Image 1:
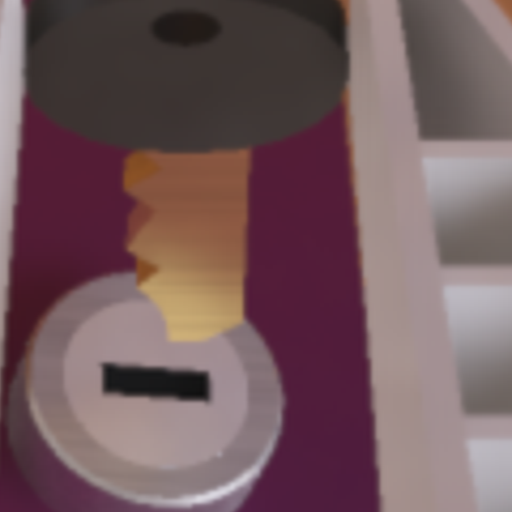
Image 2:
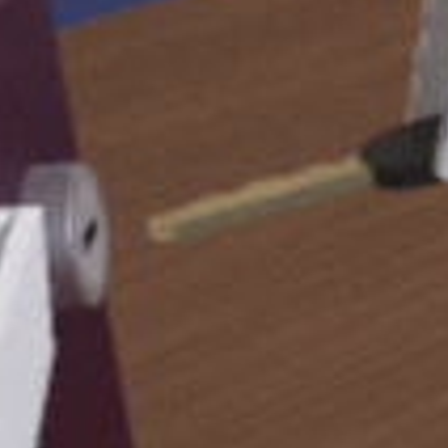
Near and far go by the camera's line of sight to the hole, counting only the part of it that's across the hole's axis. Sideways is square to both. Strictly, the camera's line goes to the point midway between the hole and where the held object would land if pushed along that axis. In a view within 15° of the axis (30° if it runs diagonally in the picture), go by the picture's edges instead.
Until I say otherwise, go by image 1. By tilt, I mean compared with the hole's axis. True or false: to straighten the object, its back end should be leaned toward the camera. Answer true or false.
false
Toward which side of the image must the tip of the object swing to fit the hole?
Left
